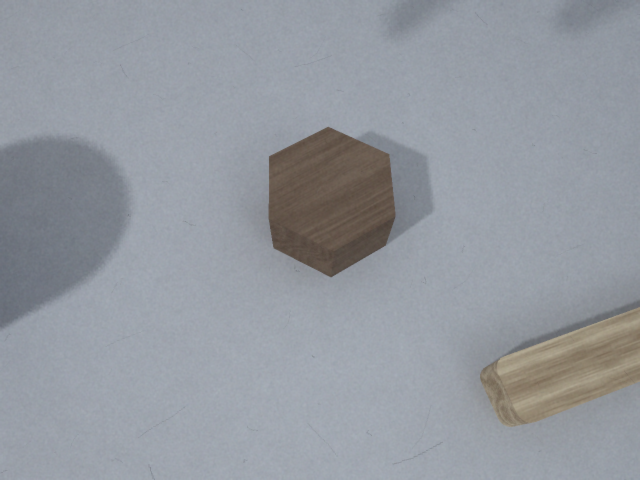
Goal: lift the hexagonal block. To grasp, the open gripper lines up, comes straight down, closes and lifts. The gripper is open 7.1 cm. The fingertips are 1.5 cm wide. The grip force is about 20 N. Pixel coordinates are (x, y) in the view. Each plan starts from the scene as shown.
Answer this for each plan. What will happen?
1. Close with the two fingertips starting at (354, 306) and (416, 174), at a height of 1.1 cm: It slips out as the fingers close.
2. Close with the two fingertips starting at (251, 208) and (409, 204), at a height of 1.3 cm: It's held firmly, and lifts cleanly.
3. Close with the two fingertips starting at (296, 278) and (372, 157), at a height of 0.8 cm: It's held firmly, and lifts cleanly.
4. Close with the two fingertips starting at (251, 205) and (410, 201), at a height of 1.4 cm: It's held firmly, and lifts cleanly.
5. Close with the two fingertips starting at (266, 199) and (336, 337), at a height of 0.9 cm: A finger hits the hexagonal block on the way in.
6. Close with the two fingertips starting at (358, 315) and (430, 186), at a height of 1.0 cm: It slips out as the fingers close.
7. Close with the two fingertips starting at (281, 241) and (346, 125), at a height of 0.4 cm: A finger hits the hexagonal block on the way in.
